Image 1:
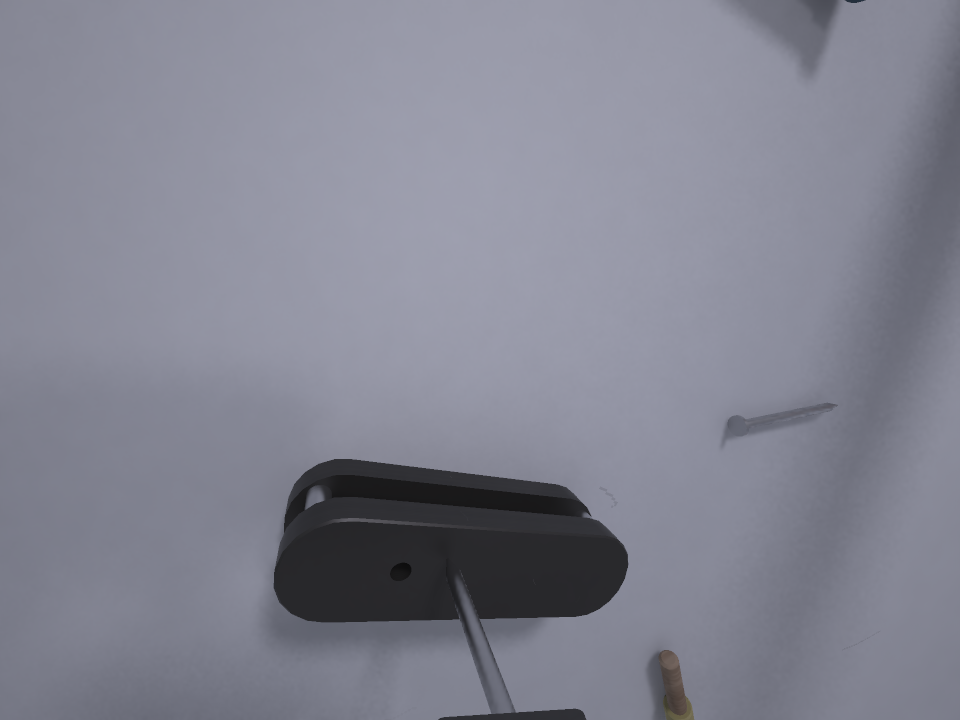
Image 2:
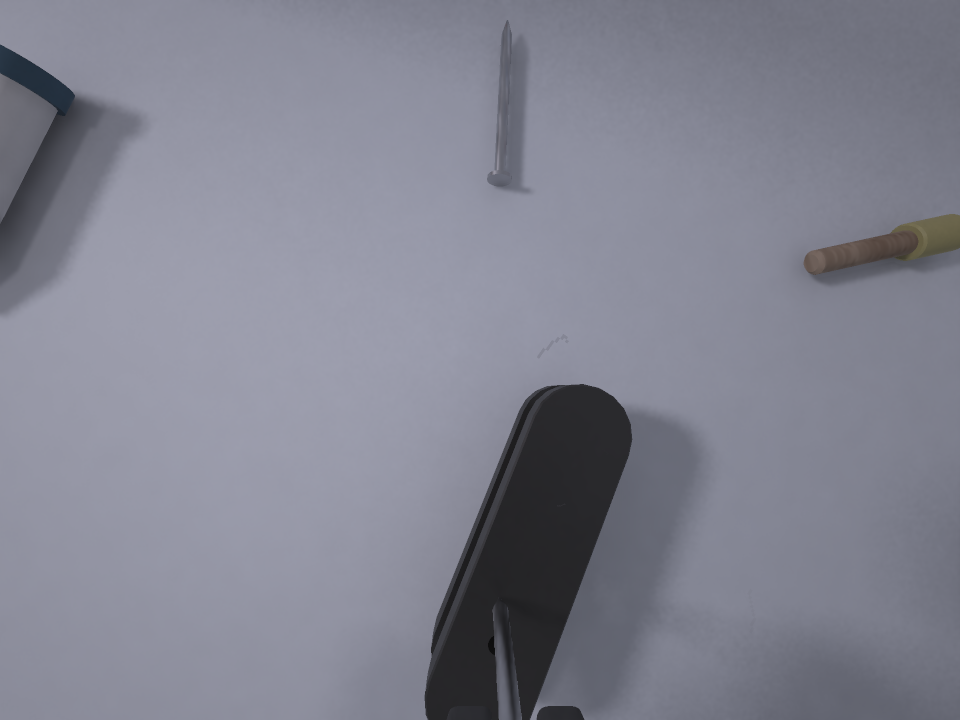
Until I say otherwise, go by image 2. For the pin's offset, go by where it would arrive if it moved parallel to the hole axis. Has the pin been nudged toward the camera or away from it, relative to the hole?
Toward it
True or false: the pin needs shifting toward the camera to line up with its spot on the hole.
False
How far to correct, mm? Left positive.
1.6 mm
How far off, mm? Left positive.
-1.6 mm
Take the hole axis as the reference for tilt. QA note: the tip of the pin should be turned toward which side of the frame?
Left
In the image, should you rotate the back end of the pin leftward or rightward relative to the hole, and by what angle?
Rightward, 2°
